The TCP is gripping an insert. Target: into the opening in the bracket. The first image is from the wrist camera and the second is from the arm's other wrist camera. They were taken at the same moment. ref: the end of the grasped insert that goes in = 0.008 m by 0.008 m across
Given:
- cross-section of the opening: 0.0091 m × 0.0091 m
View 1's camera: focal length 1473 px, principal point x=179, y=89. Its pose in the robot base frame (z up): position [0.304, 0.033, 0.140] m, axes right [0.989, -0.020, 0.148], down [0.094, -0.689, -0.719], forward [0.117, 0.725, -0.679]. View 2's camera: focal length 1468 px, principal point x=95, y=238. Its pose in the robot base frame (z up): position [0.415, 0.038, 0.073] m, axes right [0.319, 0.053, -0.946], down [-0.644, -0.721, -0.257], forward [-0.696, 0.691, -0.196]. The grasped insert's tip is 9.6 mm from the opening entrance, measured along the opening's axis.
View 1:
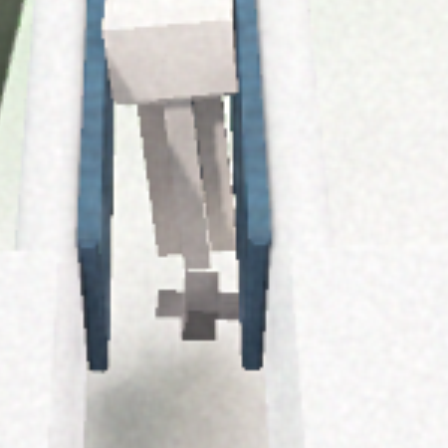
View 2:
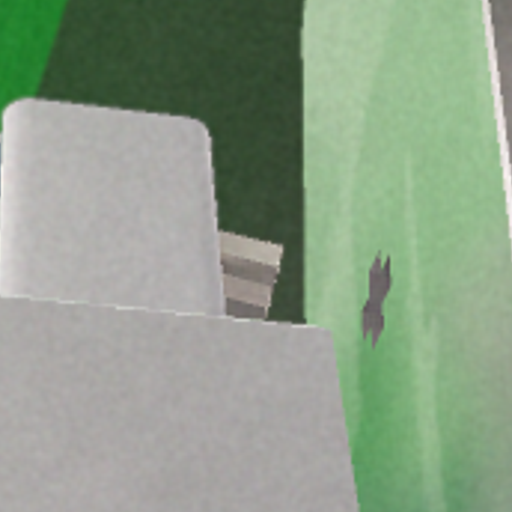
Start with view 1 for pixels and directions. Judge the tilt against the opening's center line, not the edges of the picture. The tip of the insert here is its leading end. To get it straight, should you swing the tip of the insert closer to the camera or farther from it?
farther

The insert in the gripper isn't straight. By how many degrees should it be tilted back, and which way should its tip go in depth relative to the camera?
12.2°, tip away from the camera

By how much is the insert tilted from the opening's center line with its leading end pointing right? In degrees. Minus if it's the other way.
+3.9

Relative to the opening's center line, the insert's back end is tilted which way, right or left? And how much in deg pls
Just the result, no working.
Left, 3.9 degrees

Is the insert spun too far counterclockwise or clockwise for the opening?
Counterclockwise

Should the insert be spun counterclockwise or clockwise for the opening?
Clockwise
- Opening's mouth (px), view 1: x=200, y=305
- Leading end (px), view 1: x=197, y=245
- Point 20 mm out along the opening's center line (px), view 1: x=195, y=170
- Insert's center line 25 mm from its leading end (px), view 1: x=170, y=23
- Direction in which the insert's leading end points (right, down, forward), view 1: [0.10, 0.86, 0.50]
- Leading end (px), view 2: x=273, y=286
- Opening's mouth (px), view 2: x=375, y=299
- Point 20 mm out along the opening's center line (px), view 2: x=161, y=267
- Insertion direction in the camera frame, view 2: [0.99, 0.15, 0.06]
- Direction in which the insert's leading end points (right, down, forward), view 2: [0.96, 0.25, -0.14]
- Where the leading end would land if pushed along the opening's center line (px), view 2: x=376, y=301
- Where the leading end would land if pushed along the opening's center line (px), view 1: x=200, y=307

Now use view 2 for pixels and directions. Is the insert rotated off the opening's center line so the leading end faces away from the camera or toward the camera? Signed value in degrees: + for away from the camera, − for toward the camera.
-11.3

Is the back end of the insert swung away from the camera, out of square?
Yes
